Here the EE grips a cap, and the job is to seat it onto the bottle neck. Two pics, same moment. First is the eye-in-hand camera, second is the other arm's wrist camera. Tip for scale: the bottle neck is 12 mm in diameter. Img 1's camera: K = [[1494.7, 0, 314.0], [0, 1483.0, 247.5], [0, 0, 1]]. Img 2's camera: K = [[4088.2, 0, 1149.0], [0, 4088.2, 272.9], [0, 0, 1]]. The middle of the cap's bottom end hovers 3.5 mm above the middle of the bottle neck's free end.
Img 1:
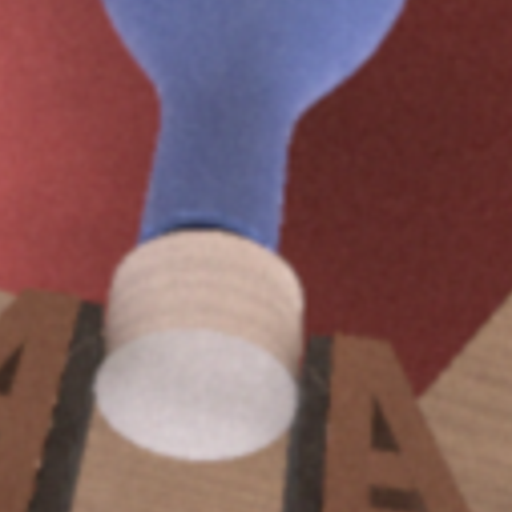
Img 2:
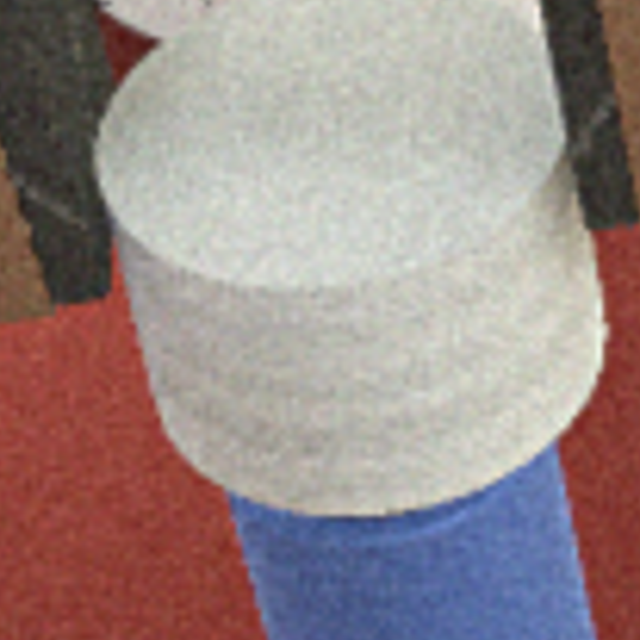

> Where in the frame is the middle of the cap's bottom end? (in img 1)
(207, 297)
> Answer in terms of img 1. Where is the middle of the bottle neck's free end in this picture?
(204, 264)
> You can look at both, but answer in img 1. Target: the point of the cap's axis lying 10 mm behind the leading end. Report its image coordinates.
(197, 386)
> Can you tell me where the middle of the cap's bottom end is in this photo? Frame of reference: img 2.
(382, 358)
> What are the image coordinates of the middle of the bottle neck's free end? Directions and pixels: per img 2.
(381, 421)
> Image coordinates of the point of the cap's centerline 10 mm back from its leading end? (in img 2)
(339, 150)
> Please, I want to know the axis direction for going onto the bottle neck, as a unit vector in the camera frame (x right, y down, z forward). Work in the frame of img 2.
[0.04, 0.73, 0.69]
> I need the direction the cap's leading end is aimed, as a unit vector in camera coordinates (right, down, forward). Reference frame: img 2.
[0.01, 0.72, 0.69]
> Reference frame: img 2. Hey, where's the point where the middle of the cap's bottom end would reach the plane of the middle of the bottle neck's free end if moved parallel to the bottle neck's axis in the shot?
(398, 426)
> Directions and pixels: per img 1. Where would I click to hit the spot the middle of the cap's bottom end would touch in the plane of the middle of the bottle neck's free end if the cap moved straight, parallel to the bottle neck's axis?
(211, 268)
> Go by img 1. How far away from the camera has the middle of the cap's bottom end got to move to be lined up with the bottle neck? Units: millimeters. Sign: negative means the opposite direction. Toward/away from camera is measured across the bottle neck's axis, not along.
0
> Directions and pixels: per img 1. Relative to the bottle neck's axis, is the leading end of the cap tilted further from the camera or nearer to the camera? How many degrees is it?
0°
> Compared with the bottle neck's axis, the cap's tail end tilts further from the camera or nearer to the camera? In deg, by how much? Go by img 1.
0°
